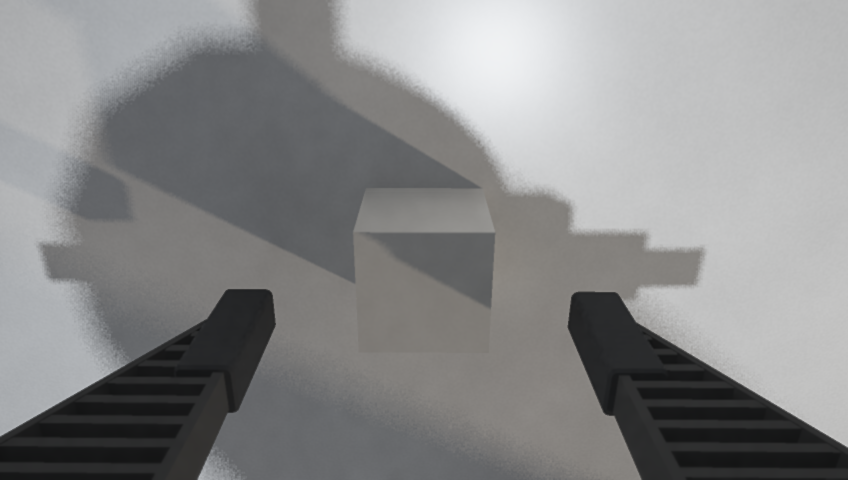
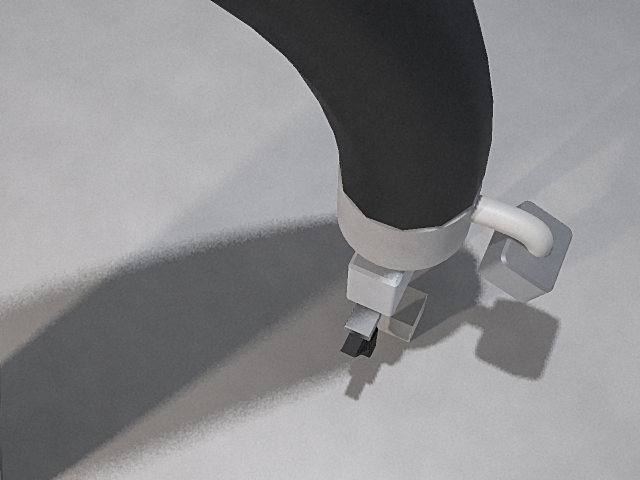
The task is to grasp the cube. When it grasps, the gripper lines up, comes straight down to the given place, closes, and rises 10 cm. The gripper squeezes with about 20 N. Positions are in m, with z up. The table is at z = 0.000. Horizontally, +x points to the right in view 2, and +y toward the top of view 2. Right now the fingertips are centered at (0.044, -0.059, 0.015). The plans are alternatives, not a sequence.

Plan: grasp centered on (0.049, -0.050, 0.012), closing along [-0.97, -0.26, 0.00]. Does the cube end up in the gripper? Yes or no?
No

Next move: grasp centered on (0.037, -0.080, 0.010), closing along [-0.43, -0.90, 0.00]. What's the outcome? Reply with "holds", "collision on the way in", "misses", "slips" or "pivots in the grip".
collision on the way in

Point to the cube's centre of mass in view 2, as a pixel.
(400, 311)

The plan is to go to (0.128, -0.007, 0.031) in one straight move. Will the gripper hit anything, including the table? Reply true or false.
true

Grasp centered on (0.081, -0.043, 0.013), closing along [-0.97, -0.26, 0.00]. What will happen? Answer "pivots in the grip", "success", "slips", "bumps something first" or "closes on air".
bumps something first

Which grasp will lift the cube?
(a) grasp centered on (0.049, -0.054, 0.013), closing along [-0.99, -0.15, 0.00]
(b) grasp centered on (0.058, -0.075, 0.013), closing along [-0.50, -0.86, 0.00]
(b)

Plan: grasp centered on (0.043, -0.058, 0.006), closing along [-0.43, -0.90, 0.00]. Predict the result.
It's held firmly, and lifts cleanly.

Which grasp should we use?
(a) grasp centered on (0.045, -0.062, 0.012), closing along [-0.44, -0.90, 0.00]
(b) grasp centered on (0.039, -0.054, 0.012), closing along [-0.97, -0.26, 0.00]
(a)

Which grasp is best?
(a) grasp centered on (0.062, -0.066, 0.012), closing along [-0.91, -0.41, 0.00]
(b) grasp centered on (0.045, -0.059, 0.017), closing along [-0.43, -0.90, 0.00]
(b)
